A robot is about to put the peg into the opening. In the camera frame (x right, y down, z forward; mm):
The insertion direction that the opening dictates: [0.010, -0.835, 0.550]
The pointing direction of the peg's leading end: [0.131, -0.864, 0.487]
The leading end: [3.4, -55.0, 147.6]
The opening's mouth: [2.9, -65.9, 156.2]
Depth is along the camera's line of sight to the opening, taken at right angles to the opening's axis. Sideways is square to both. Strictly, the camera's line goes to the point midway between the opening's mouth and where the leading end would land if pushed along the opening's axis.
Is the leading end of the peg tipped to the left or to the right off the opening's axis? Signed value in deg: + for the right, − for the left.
+7
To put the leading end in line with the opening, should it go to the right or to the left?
Left
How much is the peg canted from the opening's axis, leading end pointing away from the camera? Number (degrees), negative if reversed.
-4
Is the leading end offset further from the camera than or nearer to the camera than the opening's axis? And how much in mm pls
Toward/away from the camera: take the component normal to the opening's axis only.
Nearer, 1 mm
